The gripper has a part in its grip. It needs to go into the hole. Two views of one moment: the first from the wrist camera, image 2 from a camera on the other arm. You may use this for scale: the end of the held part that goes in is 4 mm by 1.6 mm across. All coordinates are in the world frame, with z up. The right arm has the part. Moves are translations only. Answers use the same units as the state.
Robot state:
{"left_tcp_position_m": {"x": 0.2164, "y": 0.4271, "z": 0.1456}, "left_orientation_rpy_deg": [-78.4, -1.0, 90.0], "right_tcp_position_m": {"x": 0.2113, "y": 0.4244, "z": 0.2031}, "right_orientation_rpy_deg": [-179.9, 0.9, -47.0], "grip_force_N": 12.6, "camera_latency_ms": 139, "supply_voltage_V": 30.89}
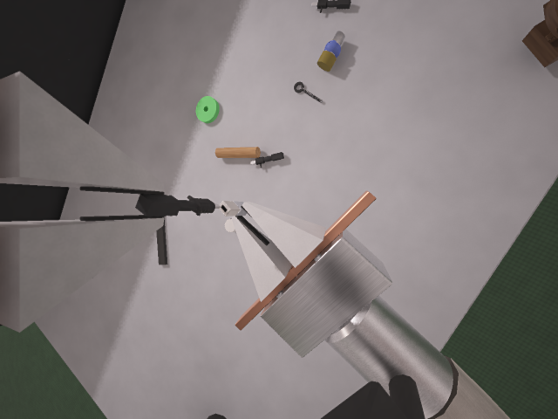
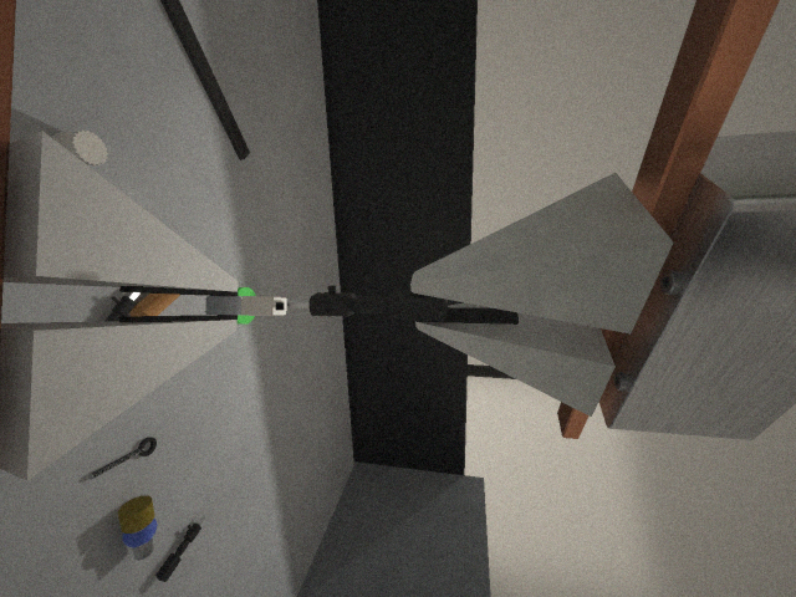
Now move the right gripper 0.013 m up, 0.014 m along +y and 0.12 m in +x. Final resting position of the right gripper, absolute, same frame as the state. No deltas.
{"x": 0.3313, "y": 0.4384, "z": 0.2161}
